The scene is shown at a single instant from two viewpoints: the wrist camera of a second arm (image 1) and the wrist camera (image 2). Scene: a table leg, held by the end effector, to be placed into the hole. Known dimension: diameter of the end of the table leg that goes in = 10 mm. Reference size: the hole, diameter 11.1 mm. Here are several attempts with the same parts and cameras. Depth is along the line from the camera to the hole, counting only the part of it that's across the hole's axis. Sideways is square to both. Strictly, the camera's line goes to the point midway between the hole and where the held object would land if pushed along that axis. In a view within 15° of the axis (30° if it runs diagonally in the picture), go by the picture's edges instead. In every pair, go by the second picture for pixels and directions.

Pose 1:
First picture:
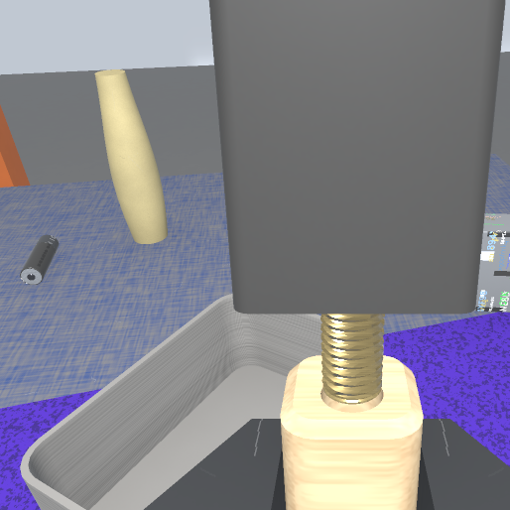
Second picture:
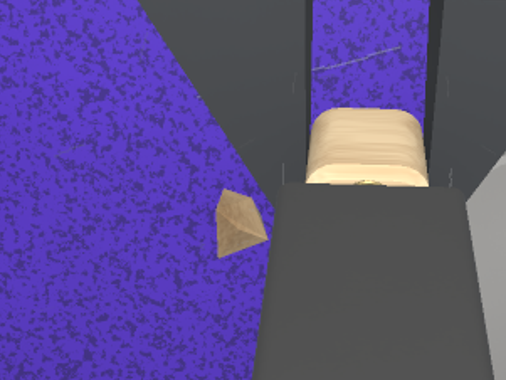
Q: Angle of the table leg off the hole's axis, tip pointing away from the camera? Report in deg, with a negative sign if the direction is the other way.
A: 0
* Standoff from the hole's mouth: 5 mm

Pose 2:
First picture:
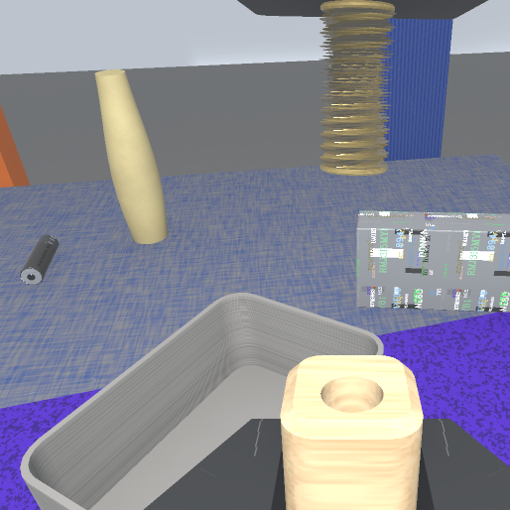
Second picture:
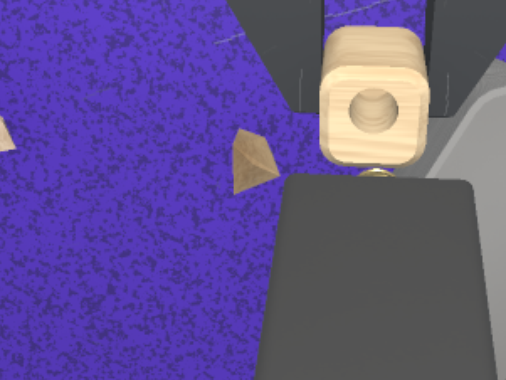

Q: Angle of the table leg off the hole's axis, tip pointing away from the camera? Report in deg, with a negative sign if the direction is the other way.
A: -2
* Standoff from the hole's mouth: 39 mm

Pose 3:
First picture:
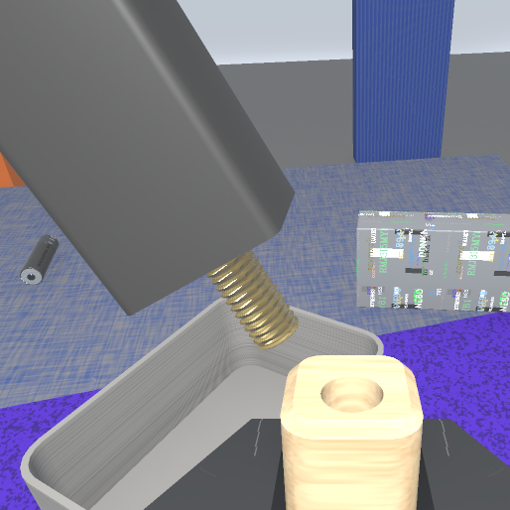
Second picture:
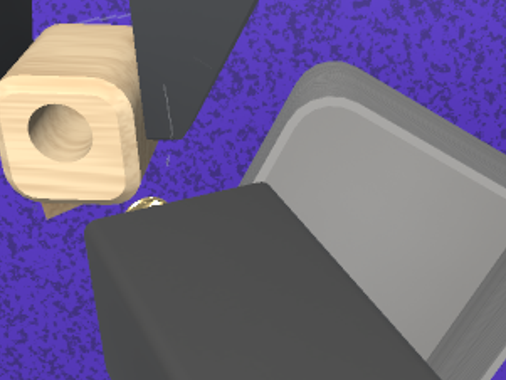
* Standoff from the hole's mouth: 4 mm
